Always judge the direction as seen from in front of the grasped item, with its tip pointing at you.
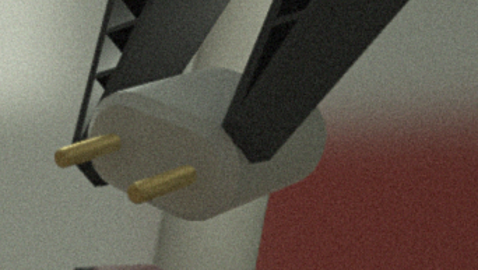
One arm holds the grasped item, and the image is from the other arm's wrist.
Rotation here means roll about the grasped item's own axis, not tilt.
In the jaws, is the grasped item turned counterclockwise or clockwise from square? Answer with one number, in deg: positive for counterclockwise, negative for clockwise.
-31
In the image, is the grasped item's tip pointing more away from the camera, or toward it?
Toward
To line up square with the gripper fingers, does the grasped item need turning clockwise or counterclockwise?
Counterclockwise
